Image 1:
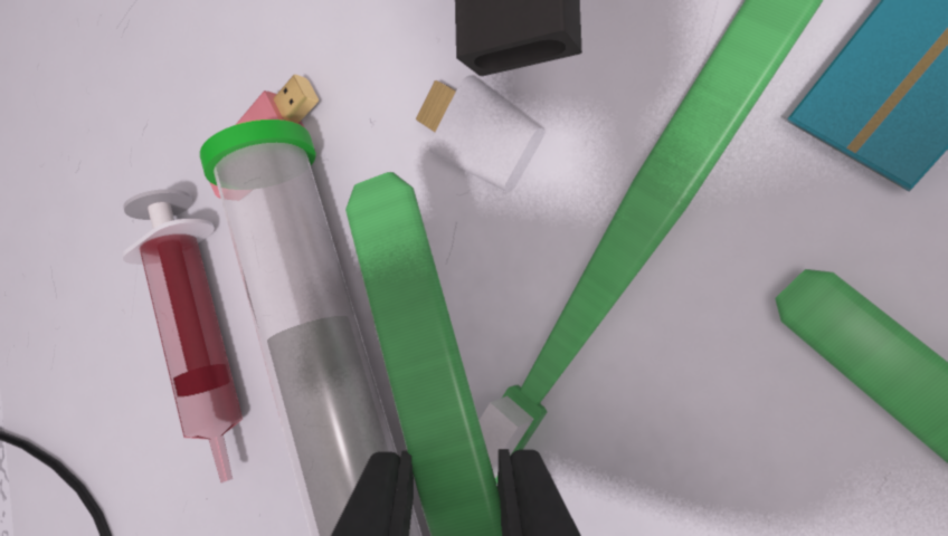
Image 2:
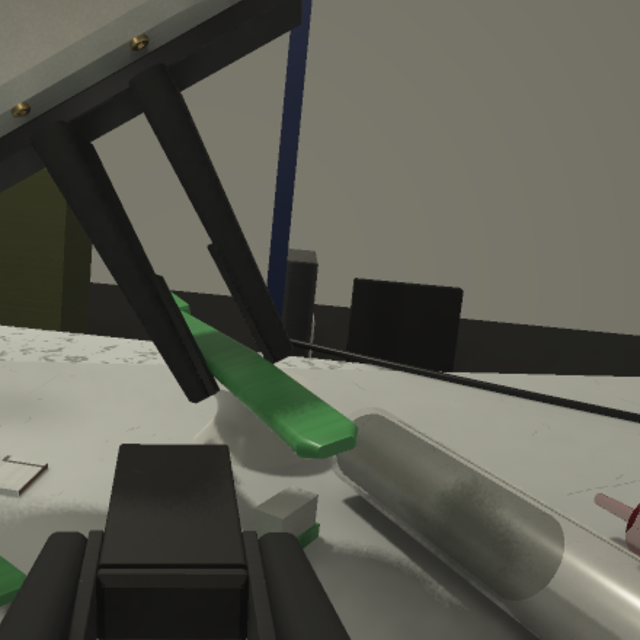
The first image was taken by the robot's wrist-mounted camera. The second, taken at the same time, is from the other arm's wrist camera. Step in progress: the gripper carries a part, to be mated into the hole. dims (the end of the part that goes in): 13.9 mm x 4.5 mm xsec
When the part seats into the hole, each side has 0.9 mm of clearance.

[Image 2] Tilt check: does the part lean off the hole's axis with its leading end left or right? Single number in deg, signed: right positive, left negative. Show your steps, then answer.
Leading end at [336, 447]
50 mm back along its center line: [246, 373]
If it were straight, that would be at [297, 365]
The difference has a component of 51.9 px left
At about 3.92 px/mm, that's 51.9 / 3.92 = 13.2 mm
Its tail end leans asin(13.2 / 50) = 15° that way, so its leading end points right
So: 15
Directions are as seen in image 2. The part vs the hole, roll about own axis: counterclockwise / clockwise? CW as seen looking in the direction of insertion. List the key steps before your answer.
Across its leading end, its midline runs from [317, 454] to [355, 441]
Matched to the hole, that would run from [317, 449] to [356, 445]
So it's rolled about 13° clockwise
So: Clockwise
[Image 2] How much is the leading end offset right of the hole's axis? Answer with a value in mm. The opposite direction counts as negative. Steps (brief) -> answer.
Leading end at [336, 447], hole at [173, 469]
Gap along the axis ≈ 16.0 mm
Pushed straight in, it lands at [355, 486]
Its miss has a component of 172.5 px right
Scale that way ≈ 5.79 px/mm
Offset = 172.5 / 5.79 = 29.8 mm
So: 29.8
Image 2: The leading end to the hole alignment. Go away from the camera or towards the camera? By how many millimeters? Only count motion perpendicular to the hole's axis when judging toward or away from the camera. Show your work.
Image 2: leading end at [336, 447], hole at [173, 469]
Image 1: leading end at [374, 179], hole at [518, 55]
Let g be the gap along the axis, d the offset away from image 2's camera, and s the offset to the right in image 2
s ≈ 29.8 mm
In image 2 it looks 4.3 mm out along the axis: 0.44 g - 0.87 d + 0.22 s = 4.3
In image 1 it looks 20.6 mm out along the axis: 0.91 g + 0.4 d + 0.06 s = 20.6
Solving: g = 16.0 mm, d = 10.7 mm
So: Towards, 10.7 mm
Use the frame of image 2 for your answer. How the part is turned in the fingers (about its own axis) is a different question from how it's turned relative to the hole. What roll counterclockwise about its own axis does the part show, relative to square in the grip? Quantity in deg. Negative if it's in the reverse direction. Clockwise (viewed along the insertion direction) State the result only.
17
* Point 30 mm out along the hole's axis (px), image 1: [525, 237]
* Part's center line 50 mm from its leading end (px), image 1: [444, 443]
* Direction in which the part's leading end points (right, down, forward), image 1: [-0.28, -0.95, 0.17]
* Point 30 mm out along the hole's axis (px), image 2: [174, 405]
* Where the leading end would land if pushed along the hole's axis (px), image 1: [373, 97]
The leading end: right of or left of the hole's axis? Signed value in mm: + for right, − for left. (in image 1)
-25.8
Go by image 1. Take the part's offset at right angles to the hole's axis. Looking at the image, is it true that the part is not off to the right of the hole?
Yes
